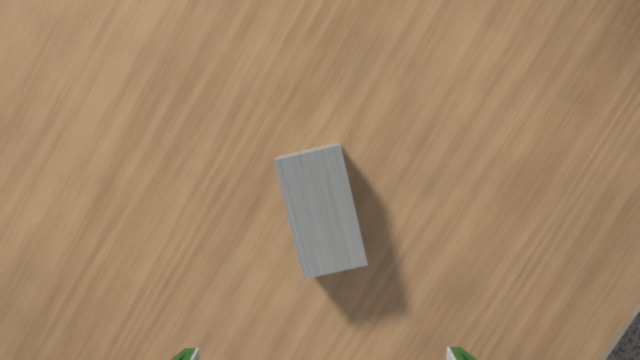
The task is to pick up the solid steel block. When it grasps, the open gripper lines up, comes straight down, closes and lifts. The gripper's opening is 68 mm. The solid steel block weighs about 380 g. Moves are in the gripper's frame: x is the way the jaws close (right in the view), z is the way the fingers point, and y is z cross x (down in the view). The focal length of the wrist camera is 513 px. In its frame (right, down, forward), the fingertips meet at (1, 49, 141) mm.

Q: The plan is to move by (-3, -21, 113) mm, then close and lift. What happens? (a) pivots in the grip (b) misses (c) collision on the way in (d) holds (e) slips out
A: d
